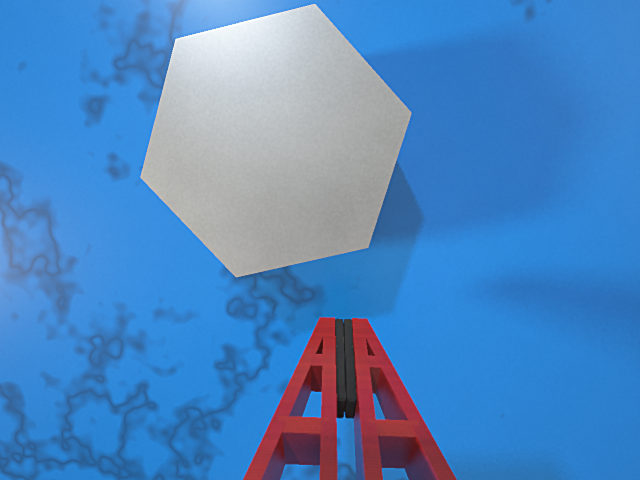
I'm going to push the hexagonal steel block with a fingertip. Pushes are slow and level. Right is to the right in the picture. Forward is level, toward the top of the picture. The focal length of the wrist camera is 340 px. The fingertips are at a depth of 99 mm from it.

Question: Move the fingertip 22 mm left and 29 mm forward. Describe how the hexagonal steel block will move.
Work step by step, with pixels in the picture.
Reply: The push goes from (342, 328) to (265, 227).
In the picture, it goes mostly up.
The center of mass is at (282, 156). Projected to the push's height, it's at (277, 149).
The push's line passes left of the center of mass.
Pushing up, left of the center of mass, turns it clockwise.
Answer: It slides, and turns clockwise by about 15° (seen from above).
